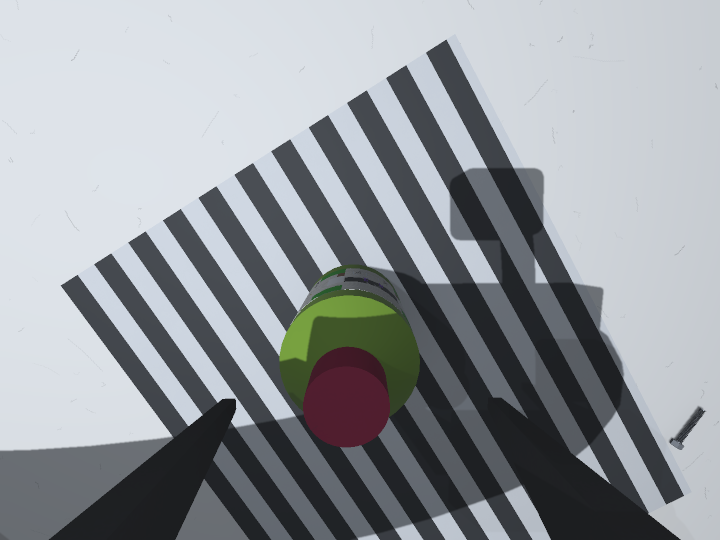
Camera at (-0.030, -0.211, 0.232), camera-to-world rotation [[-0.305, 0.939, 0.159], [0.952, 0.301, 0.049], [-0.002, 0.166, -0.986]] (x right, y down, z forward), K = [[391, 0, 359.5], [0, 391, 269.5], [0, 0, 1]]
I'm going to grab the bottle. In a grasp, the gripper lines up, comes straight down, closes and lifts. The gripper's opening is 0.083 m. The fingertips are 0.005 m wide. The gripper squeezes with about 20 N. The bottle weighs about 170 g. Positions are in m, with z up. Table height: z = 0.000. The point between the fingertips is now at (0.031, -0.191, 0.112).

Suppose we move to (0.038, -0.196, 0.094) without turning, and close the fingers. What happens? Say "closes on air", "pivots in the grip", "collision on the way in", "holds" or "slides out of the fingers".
holds

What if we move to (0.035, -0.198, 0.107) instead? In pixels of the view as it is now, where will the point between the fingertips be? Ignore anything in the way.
(338, 398)

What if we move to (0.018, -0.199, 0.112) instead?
(349, 358)

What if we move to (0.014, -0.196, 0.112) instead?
(362, 352)
